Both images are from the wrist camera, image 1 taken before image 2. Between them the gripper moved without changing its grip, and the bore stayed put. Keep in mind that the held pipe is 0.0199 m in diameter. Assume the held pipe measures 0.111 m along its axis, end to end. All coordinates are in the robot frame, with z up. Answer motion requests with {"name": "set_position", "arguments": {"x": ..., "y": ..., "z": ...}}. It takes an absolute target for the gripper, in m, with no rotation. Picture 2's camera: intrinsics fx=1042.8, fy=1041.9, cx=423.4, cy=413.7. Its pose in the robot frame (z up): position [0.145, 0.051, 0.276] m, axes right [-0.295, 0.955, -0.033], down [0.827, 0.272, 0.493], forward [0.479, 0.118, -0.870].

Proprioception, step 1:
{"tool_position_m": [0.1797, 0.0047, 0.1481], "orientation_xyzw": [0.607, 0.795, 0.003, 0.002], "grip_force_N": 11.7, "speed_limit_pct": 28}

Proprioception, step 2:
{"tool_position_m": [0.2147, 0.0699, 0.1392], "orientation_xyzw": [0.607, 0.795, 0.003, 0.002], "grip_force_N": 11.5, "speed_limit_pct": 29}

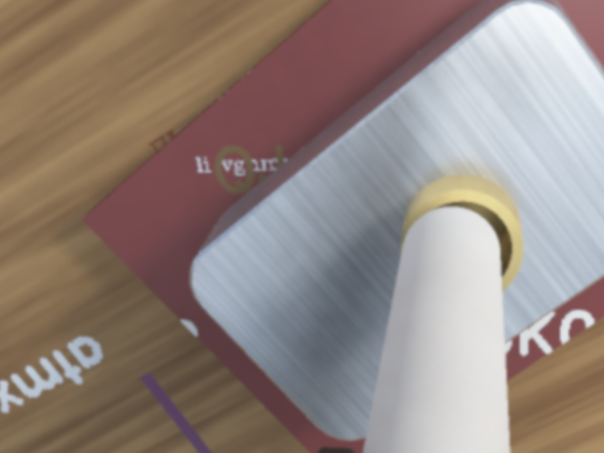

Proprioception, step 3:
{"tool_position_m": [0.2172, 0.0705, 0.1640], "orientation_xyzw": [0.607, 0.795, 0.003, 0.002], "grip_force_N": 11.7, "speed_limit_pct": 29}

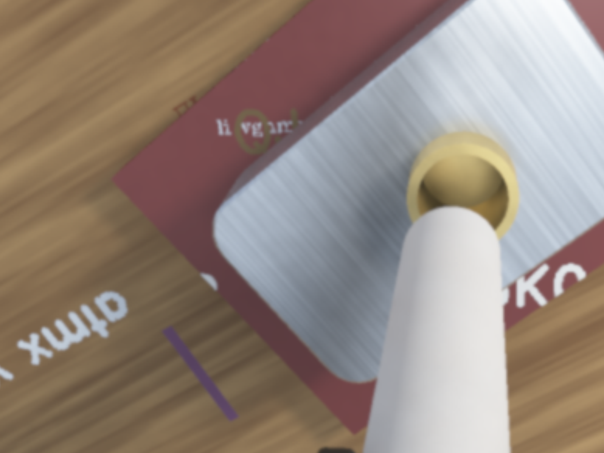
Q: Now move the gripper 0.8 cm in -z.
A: {"name": "set_position", "arguments": {"x": 0.2172, "y": 0.0705, "z": 0.1560}}
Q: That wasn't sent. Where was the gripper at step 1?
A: [0.1797, 0.0047, 0.1481]
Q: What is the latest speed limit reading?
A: 29%
